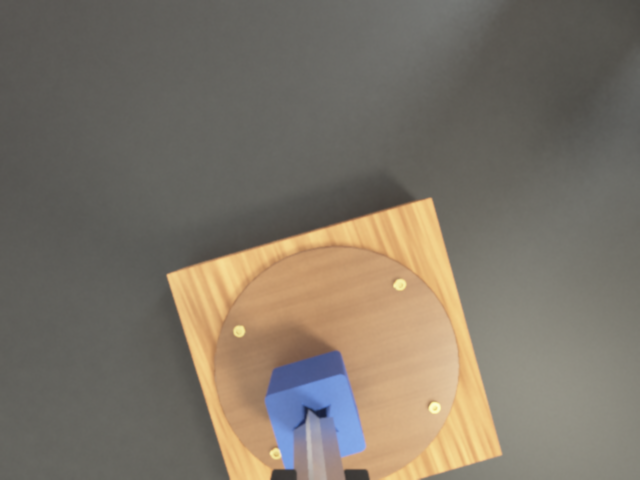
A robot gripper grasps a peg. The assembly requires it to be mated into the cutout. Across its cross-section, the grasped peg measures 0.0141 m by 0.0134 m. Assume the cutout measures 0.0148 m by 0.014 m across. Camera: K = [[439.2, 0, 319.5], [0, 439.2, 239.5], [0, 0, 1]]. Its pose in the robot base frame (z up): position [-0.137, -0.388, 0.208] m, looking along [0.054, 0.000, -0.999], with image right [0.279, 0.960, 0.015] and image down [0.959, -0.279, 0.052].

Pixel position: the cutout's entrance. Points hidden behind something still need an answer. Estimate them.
(315, 423)
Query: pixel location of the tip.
(315, 429)
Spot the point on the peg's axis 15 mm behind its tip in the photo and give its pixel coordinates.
(317, 451)
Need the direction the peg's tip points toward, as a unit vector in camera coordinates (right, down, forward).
[-0.06, -0.04, 1.00]
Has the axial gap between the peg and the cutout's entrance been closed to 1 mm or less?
no
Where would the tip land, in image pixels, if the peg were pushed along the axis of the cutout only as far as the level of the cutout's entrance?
(315, 423)
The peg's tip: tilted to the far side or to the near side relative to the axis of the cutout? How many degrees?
0.8 deg to the far side
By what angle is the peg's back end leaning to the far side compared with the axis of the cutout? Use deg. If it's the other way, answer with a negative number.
-0.8
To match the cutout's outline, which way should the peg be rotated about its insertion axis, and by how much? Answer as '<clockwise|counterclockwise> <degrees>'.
counterclockwise 16.2
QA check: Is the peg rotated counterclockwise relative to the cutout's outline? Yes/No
No
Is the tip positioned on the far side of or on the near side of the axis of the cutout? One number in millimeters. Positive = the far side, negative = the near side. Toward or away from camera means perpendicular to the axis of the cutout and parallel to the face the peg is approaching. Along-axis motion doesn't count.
0.0
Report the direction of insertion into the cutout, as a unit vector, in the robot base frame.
[0.00, 0.00, -1.00]
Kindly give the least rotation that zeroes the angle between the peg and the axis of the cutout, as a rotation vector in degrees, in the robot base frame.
[3, 0, 0]
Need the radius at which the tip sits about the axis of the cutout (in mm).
0.1
